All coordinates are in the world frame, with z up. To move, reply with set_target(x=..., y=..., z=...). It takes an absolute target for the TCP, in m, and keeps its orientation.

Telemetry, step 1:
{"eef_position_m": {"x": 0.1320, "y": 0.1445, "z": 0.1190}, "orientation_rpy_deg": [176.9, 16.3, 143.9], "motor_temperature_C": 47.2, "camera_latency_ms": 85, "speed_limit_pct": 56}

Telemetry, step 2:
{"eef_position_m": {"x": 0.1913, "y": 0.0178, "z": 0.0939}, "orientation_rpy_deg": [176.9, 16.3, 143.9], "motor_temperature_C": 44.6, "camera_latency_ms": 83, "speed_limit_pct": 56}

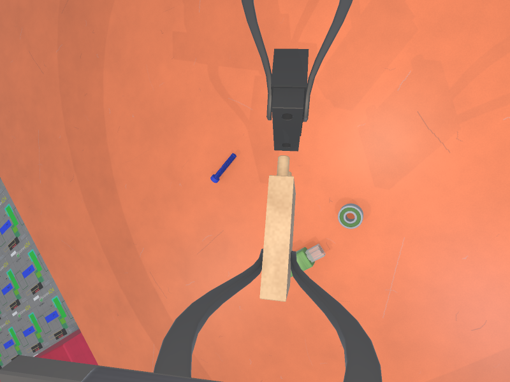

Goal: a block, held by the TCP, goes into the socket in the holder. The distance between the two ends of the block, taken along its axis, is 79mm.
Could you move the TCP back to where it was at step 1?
set_target(x=0.1320, y=0.1445, z=0.1190)
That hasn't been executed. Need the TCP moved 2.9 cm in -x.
set_target(x=0.1623, y=0.0178, z=0.0939)
